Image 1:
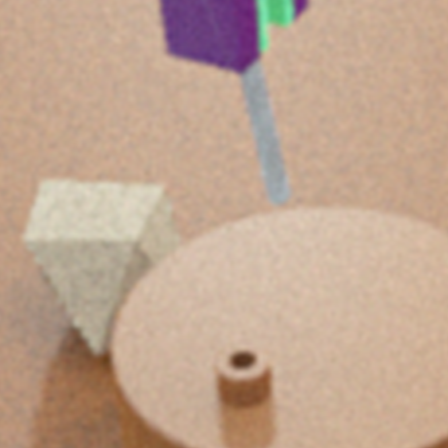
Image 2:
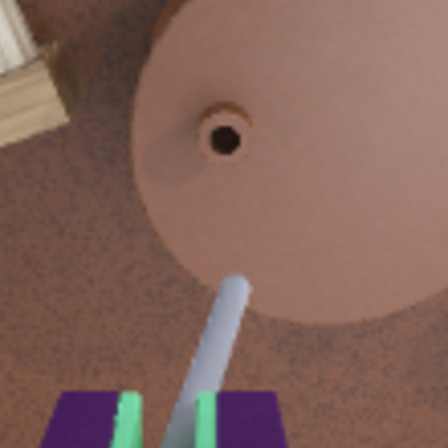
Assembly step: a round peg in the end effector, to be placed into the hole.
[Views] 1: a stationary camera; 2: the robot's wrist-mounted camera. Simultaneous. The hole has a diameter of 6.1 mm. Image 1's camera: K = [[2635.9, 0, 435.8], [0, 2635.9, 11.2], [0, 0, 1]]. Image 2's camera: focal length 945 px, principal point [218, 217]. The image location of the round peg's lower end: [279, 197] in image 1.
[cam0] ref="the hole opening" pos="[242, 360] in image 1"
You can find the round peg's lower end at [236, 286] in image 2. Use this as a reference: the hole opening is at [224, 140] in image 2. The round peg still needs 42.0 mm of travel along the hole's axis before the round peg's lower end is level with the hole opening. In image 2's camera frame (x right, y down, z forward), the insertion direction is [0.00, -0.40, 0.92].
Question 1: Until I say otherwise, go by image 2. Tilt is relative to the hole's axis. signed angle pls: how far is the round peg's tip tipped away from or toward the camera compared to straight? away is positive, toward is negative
+2.4°
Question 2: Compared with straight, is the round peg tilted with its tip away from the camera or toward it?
It's tilted with its tip away from the camera.
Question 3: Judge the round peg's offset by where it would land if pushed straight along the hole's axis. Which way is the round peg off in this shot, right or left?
It's off to the right.
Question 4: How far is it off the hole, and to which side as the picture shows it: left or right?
1.5 mm to the right
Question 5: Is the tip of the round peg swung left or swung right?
It's swung right.
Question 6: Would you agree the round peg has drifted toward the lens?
No
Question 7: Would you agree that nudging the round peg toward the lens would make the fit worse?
No
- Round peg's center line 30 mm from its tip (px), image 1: [252, 78]
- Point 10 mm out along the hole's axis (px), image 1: [239, 320]
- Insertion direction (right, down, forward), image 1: [0.02, 0.84, 0.54]
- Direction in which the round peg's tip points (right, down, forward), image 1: [0.13, 0.75, 0.64]
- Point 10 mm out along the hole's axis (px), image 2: [224, 157]
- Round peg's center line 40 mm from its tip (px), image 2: [187, 428]
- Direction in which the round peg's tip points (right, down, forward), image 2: [0.16, -0.36, 0.92]
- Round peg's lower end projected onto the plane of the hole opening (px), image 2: [233, 188]
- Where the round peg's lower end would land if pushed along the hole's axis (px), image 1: [291, 368]
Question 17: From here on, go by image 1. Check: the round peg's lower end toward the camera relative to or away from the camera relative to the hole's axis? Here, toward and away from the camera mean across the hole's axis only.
Toward
